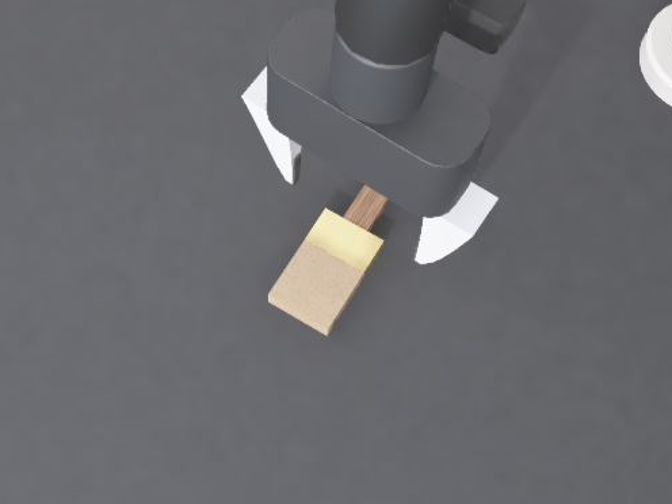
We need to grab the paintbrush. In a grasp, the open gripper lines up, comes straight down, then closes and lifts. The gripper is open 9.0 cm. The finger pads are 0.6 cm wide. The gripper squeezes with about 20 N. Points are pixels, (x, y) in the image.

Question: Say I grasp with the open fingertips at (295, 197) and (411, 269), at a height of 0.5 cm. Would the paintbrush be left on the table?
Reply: No
